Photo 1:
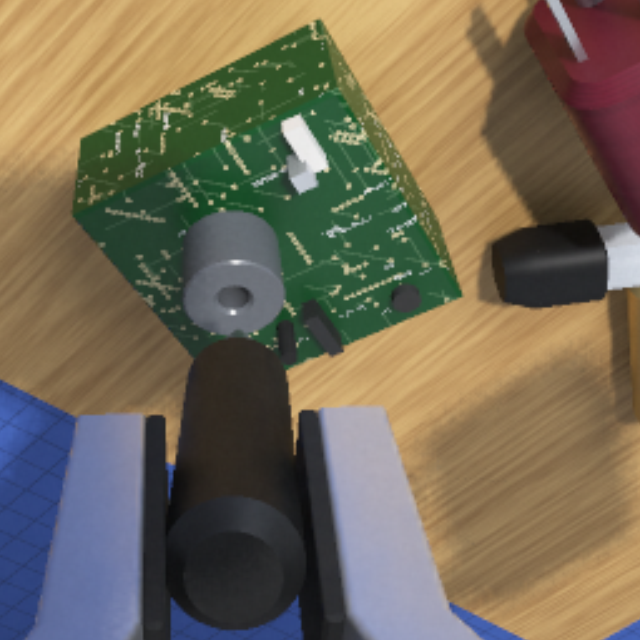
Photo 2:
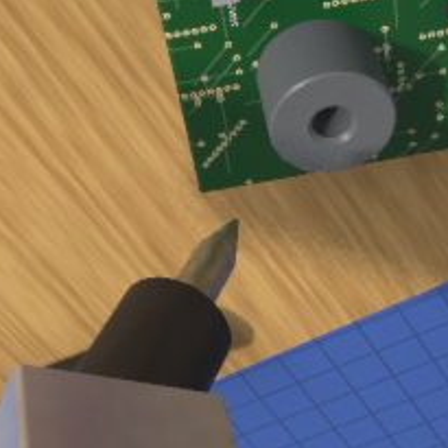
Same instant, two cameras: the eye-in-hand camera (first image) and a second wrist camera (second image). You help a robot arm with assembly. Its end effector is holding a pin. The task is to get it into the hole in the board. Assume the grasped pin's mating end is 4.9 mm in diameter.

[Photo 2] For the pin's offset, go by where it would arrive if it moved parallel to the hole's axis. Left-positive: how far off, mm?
14 mm

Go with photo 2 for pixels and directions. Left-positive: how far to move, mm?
-14 mm

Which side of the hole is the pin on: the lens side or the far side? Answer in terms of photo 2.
the lens side

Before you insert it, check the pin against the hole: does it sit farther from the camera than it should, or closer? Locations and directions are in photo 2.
Closer

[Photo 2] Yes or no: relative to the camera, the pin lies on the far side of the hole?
No

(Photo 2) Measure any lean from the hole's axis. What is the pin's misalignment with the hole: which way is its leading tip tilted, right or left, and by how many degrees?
Right, 24 degrees

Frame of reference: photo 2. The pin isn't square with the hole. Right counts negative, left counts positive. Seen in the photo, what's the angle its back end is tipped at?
24°

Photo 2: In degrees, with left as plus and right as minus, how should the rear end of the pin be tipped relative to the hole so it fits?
-24°

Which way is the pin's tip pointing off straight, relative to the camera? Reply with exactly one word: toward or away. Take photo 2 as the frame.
away

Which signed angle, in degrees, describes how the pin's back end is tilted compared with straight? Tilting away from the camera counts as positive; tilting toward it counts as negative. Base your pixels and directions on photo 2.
-12°
